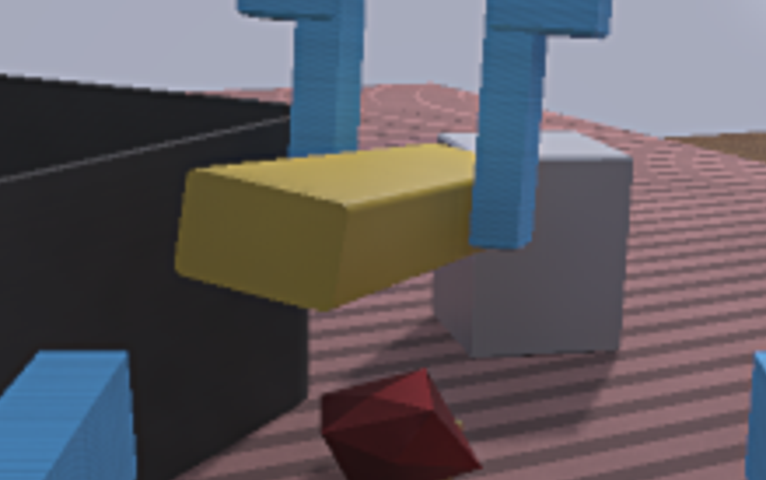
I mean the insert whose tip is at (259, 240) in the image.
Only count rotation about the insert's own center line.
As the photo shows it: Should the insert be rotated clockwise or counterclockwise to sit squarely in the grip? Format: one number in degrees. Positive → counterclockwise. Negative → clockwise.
7
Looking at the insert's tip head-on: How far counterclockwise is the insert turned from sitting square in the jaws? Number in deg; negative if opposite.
-7
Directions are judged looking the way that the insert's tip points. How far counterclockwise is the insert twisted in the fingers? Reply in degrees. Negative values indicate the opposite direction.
7
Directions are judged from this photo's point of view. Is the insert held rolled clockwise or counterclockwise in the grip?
Clockwise
